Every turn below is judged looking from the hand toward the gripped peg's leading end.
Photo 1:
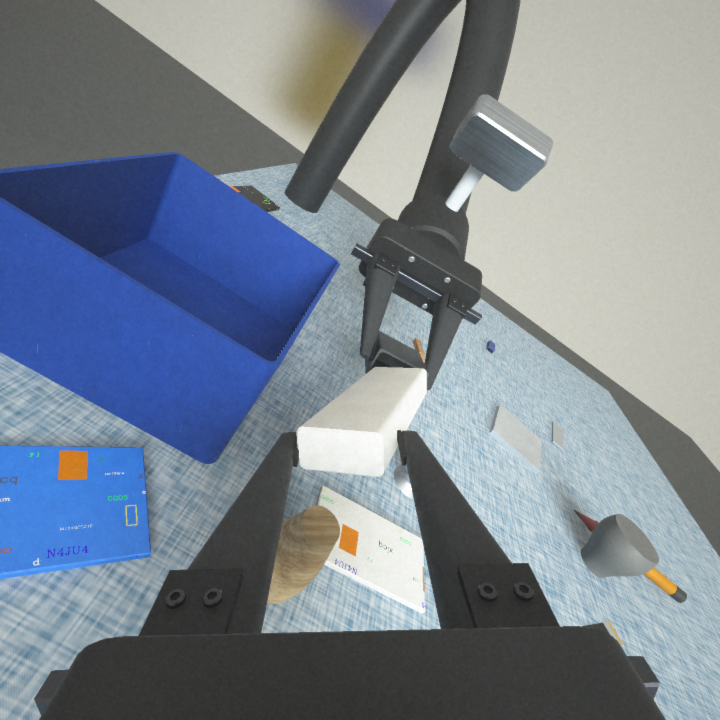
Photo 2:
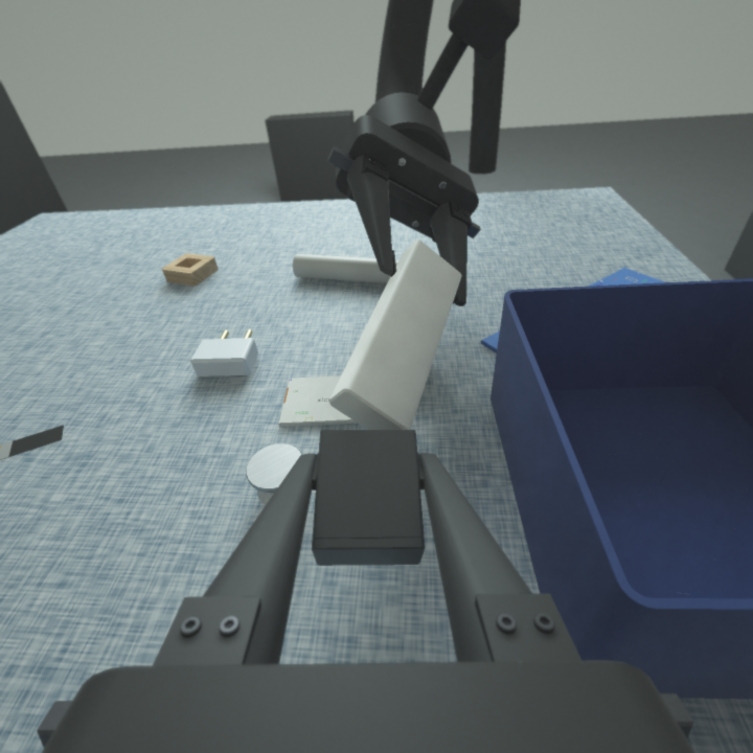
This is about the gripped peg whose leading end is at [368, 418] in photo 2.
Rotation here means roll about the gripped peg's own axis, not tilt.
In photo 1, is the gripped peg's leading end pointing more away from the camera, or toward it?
away
